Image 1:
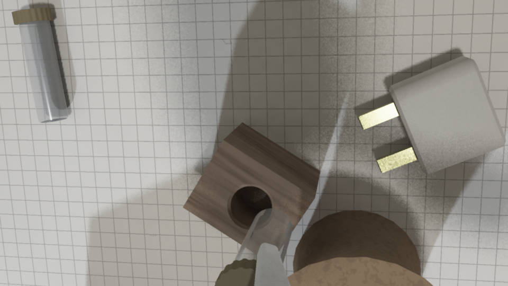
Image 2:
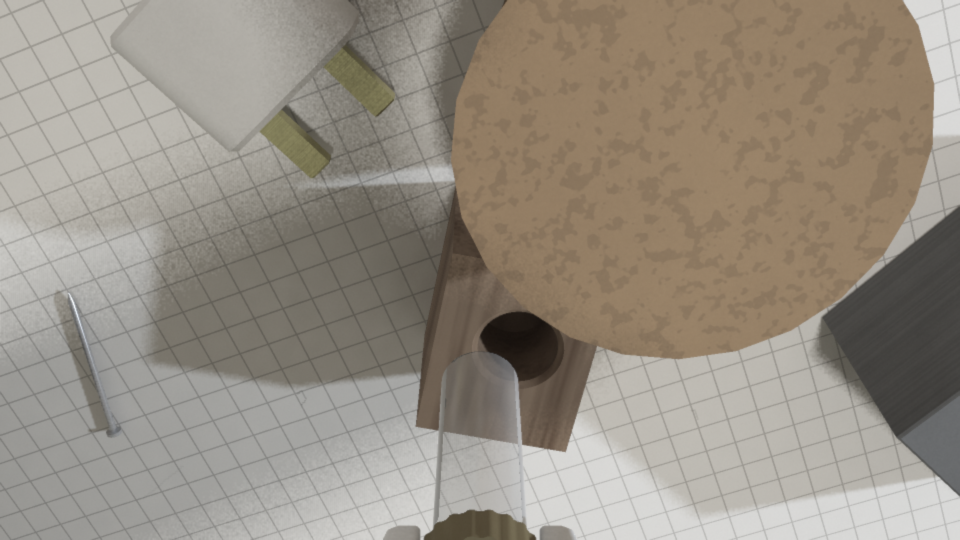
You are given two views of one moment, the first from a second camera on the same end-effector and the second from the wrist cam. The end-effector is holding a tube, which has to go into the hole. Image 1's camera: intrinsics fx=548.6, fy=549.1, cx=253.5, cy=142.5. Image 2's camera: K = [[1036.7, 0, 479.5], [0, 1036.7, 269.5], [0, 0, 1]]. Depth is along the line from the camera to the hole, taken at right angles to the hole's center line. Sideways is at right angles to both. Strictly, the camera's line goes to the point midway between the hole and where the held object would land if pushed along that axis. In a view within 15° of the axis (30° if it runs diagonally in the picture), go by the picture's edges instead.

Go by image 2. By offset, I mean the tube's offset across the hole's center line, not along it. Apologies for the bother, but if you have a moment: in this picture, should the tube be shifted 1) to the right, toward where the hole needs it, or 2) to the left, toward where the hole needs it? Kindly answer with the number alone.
1
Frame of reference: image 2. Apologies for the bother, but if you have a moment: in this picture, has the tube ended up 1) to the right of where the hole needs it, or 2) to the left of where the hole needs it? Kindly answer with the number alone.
2
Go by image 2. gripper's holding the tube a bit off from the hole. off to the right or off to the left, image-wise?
to the left
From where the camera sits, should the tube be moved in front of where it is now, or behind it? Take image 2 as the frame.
behind
